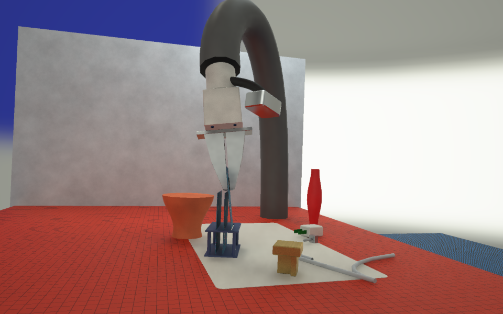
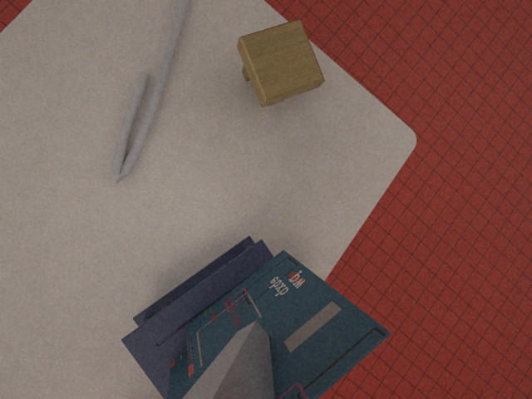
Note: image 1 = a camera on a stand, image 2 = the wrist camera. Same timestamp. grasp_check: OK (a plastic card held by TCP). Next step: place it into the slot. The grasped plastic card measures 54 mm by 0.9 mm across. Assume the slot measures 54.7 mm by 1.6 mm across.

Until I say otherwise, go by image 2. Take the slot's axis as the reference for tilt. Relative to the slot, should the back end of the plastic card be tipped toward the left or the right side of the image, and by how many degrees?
Toward the left side, 2 degrees
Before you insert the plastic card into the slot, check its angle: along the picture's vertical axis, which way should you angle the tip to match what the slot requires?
Down
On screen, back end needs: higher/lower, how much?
Higher, 8°
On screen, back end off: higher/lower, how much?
Lower, 8°
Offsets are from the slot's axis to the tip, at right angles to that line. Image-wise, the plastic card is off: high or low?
High
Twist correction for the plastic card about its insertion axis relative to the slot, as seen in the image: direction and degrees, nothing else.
clockwise 3°
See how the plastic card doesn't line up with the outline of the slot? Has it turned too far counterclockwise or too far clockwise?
counterclockwise
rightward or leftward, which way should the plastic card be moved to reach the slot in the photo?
leftward
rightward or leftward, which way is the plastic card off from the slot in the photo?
rightward
